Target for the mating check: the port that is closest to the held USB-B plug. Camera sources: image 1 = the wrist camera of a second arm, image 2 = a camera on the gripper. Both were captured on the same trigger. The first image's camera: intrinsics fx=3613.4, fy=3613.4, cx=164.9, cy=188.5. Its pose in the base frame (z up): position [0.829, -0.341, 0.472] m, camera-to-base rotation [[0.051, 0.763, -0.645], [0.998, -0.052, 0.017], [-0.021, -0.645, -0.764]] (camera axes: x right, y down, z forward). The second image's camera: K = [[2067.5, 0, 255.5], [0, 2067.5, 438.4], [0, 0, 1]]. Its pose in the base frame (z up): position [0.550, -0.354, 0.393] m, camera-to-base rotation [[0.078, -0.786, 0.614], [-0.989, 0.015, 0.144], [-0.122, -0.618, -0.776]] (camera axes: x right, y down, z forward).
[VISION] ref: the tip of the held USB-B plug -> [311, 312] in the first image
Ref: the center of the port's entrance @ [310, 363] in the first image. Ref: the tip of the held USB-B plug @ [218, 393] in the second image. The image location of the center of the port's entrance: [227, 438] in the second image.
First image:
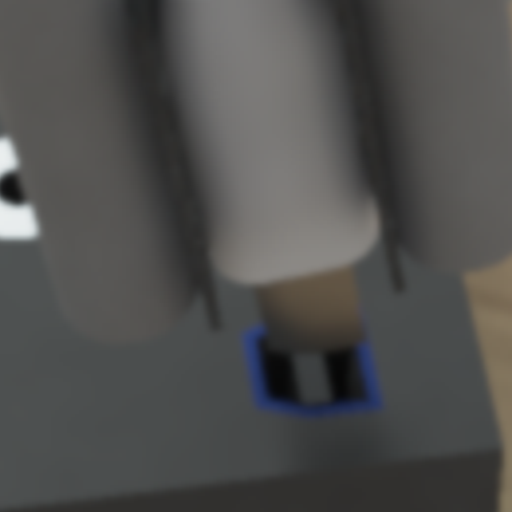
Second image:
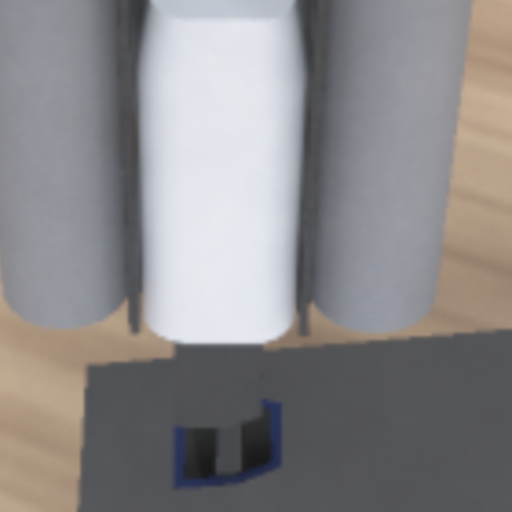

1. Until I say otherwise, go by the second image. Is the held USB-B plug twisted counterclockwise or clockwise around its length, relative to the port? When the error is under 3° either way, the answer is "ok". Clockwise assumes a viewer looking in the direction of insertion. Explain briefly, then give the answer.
Across its lower end, its midline runs from [175, 393] to [260, 394]
Matched to the port, that would run from [175, 393] to [260, 394]
So it's rolled about 0°
So: ok
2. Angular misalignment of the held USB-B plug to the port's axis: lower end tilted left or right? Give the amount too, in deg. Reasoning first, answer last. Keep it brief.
Lower end at [218, 393]
30 mm back along its center line: [221, 127]
If it were straight, that would be at [163, 138]
The difference has a component of 59.0 px right
At about 13.41 px/mm, that's 59.0 / 13.41 = 4.4 mm
Its top leans asin(4.4 / 30) = 8° that way, so its lower end points left
So: 8° left
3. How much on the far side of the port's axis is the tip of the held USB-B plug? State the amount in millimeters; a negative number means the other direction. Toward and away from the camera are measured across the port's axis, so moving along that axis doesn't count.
0.0
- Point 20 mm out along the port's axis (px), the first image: [313, 194]
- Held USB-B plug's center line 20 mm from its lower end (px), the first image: [275, 150]
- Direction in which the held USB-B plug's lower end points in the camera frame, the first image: [0.16, 0.60, 0.79]
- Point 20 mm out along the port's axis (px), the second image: [194, 285]
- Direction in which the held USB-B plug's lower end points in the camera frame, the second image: [-0.02, 0.65, 0.76]
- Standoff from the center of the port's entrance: 6.3 mm
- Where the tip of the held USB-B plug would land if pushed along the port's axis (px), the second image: [227, 439]
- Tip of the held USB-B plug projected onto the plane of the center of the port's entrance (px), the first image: [310, 363]
